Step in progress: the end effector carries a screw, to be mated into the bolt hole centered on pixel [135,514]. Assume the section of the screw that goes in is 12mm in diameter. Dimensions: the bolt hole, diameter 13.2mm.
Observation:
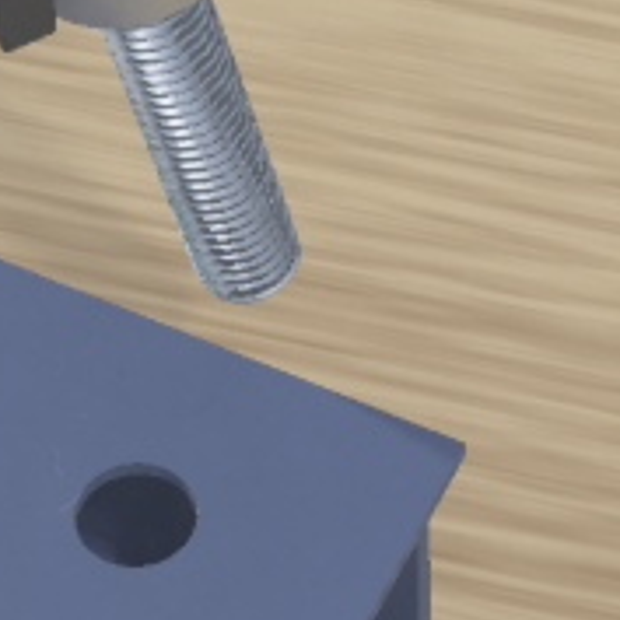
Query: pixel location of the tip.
(248, 259)

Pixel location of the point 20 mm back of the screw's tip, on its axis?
(211, 158)

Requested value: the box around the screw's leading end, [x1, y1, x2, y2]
[197, 214, 300, 304]

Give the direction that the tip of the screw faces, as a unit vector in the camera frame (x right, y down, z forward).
[0.24, 0.57, 0.79]

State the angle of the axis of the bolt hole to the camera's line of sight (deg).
32.8°

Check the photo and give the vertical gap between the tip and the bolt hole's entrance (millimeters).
8.5 mm

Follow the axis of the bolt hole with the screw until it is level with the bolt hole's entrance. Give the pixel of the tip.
(251, 304)

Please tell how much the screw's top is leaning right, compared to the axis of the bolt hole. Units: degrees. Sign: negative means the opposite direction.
-9.6

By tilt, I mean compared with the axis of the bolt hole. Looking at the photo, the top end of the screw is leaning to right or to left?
left

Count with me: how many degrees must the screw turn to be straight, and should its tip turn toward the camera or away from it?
2.4 degrees, toward the camera.

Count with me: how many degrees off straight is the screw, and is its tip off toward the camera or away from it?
2.4 degrees, away from the camera.

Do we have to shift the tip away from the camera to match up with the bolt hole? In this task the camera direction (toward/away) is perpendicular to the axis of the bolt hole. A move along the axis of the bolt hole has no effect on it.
no

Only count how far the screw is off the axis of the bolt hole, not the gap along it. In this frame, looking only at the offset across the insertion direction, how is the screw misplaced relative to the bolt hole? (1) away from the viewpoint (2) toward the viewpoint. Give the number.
1

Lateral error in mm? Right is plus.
14.3 mm

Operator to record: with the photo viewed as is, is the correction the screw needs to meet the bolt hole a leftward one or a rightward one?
Leftward
